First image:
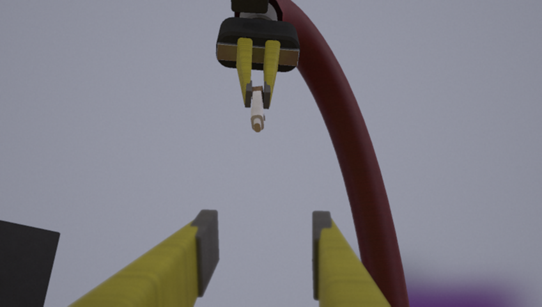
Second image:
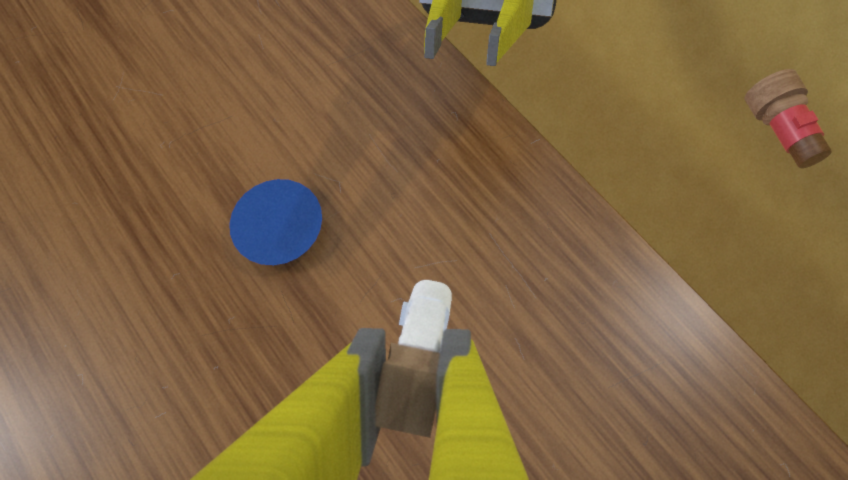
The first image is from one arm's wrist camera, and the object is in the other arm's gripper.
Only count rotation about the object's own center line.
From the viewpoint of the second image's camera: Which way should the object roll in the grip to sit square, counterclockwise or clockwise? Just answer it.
Counterclockwise

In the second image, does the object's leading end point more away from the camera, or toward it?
Away

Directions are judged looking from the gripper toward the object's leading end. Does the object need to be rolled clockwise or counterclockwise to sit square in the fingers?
Counterclockwise
